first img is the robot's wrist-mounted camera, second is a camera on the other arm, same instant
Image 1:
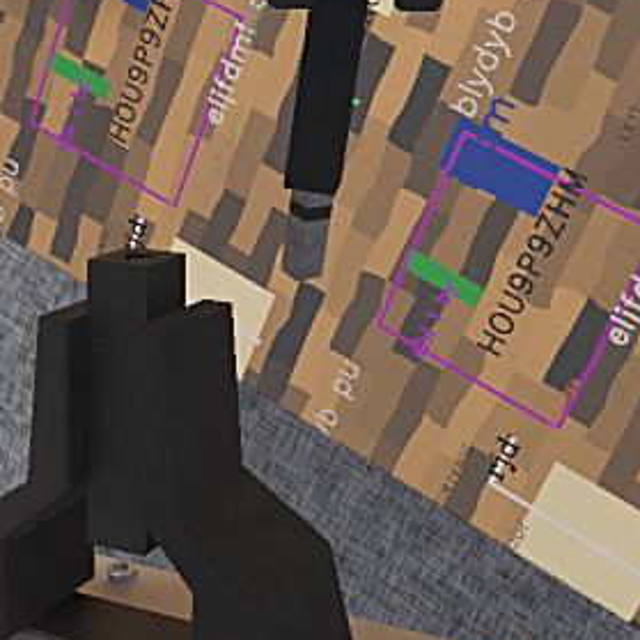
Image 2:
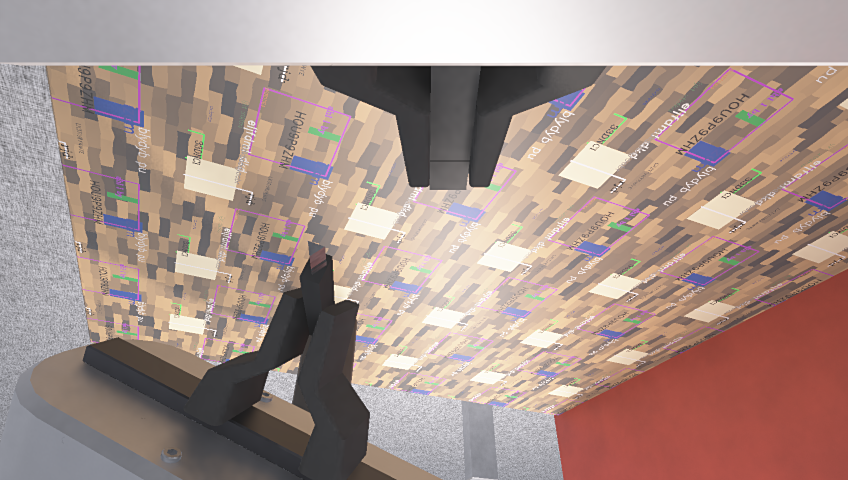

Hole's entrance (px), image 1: x=137, y=256
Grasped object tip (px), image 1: x=299, y=276
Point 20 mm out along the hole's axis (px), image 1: x=138, y=94
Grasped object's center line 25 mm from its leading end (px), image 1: x=336, y=25
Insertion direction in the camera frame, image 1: [-0.02, 0.99, 0.11]
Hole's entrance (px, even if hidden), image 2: x=447, y=173
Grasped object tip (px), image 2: x=314, y=247
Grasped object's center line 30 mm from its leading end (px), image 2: x=319, y=300
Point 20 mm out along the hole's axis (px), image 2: x=444, y=220
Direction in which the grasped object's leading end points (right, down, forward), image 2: [0.13, -0.49, -0.86]
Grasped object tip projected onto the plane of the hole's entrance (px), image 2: x=310, y=238
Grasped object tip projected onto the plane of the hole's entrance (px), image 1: x=298, y=316

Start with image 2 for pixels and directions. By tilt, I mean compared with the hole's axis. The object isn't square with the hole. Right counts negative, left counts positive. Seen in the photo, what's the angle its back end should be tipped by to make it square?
-7°

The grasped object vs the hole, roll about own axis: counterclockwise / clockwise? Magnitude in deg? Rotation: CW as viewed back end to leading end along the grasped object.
Counterclockwise, 18°

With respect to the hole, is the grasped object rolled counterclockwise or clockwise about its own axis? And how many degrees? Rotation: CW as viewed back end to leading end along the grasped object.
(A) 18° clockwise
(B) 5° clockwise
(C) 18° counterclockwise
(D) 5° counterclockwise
C

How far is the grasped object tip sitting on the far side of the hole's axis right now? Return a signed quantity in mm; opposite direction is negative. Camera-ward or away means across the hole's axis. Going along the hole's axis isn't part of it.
-13.3

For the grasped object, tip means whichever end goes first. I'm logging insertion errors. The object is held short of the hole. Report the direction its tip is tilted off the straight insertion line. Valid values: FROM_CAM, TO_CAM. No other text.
TO_CAM

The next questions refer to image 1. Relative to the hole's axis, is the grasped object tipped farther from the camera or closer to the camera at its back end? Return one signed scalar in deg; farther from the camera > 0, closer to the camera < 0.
-3

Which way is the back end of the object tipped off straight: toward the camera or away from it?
The back end is tipped toward the camera.
